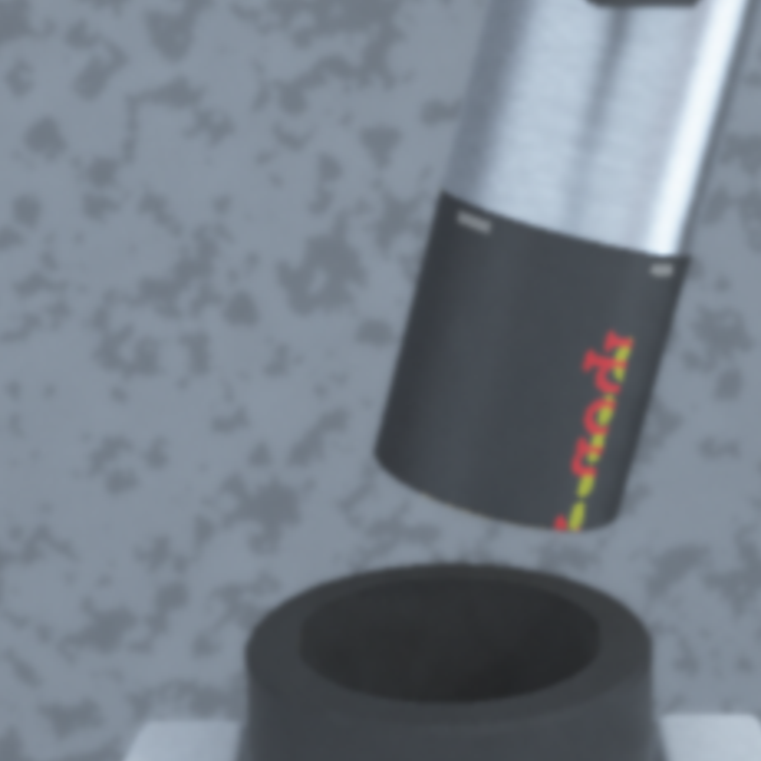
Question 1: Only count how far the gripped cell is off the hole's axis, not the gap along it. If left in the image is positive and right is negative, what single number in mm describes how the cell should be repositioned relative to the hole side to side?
+2.6 mm

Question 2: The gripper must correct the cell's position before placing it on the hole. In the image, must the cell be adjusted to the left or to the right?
To the left

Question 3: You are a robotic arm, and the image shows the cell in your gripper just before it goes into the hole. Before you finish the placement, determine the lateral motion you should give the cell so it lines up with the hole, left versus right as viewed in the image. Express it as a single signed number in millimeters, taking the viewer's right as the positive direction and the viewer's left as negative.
-2.6 mm

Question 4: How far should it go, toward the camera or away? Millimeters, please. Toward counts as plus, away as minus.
+3.0 mm

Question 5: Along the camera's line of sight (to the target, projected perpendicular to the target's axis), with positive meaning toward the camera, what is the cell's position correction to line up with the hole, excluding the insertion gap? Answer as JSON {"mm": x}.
{"mm": 3.0}

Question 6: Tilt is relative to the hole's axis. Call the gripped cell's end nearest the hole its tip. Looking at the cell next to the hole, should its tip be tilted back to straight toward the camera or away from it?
Its tip should be tilted back away from the camera.

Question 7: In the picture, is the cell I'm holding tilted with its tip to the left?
Yes

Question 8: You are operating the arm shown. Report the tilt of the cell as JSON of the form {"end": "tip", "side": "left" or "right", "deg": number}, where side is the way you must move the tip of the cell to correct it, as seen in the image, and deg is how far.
{"end": "tip", "side": "right", "deg": 15}
